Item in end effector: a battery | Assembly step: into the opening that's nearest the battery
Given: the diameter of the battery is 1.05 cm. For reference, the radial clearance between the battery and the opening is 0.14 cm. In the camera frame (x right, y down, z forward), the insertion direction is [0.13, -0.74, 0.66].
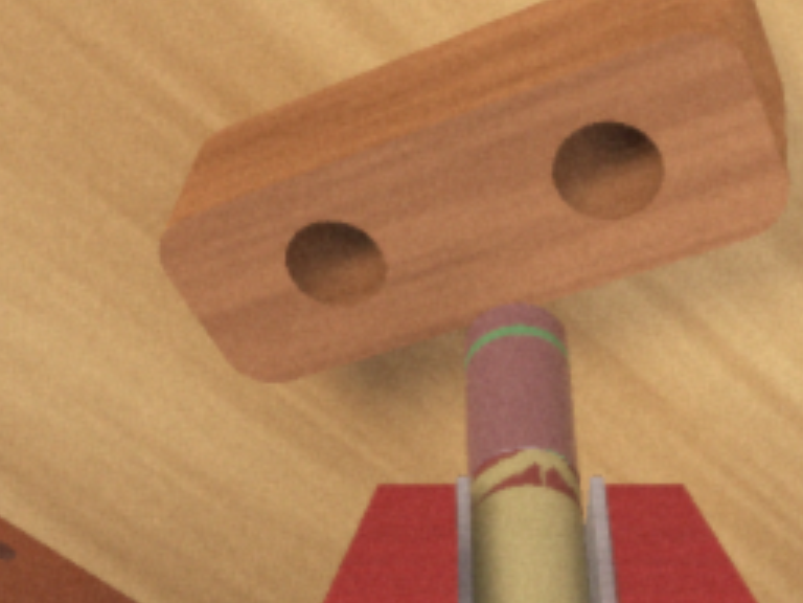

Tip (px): [515, 341]
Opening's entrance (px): [607, 171]
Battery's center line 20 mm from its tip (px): [523, 482]
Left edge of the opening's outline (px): [552, 166]
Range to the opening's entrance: 18.8 cm
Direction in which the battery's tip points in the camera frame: [0.00, -0.76, 0.64]
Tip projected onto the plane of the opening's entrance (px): [546, 139]
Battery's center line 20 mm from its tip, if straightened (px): [495, 476]
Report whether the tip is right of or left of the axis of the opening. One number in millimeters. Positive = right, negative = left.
-7.7
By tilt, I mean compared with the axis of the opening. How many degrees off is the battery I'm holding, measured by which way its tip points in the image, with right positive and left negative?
-8°
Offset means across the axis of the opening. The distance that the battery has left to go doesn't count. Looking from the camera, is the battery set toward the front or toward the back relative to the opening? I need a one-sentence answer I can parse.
It is set toward the front.
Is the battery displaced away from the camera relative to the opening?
No
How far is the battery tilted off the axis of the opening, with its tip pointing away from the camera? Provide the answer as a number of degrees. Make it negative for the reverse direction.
-2
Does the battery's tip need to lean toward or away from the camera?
It needs to lean away from the camera.
